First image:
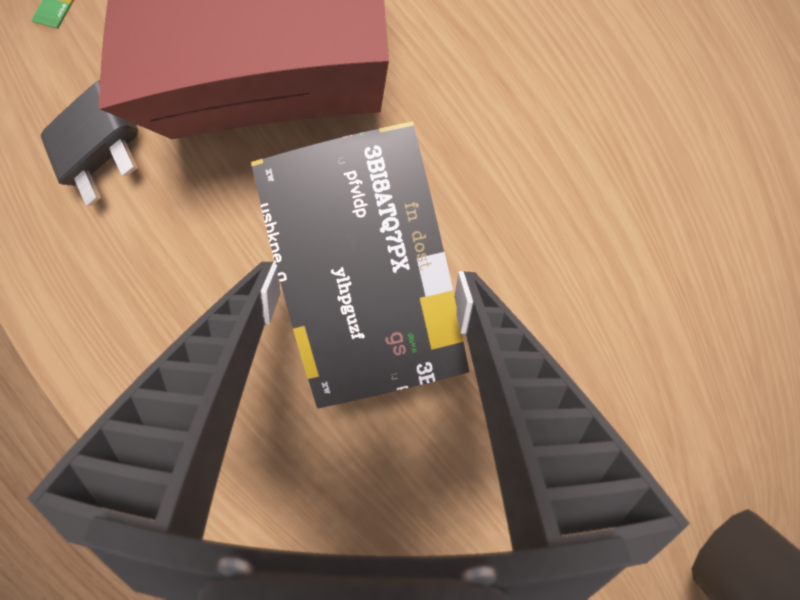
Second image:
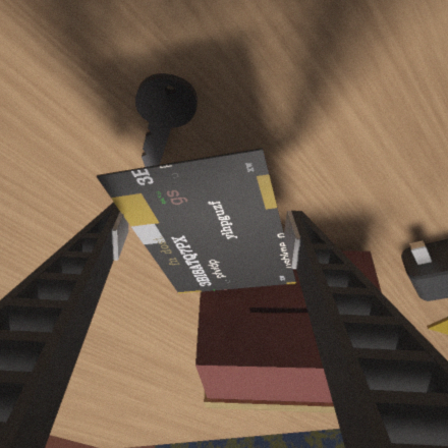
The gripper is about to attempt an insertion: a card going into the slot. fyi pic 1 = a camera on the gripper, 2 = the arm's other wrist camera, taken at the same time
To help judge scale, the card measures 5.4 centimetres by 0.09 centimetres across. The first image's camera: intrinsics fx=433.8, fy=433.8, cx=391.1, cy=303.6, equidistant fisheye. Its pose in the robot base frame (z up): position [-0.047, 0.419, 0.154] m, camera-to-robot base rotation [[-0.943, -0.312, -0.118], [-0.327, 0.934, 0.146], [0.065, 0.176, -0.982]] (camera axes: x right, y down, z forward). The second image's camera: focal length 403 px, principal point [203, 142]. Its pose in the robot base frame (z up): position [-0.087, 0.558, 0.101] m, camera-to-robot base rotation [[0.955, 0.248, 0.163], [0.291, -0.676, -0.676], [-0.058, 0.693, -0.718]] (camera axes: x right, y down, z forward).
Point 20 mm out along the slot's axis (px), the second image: [314, 290]
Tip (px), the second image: [235, 287]
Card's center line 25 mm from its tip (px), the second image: [222, 260]
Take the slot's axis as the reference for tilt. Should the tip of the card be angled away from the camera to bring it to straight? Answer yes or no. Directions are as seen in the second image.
no
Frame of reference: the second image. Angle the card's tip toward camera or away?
toward
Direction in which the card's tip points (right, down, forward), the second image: [0.27, 0.69, 0.67]
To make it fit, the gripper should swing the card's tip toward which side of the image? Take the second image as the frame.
Left
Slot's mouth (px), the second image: [310, 310]
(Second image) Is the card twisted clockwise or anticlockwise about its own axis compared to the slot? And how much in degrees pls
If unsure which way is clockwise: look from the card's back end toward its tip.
1° anticlockwise
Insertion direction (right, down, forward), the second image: [0.11, 0.72, 0.69]
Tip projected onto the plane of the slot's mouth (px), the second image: [237, 303]
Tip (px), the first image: [330, 139]
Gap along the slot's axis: 15.4 mm
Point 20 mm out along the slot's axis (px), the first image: [227, 164]
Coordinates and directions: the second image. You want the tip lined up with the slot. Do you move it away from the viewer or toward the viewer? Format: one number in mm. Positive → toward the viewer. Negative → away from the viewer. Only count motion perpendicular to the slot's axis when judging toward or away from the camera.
+0.3
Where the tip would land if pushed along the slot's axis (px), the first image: [328, 95]
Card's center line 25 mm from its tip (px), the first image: [348, 214]
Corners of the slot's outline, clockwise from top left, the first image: [148, 120], [307, 93], [308, 95], [151, 121]
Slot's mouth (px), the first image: [225, 106]
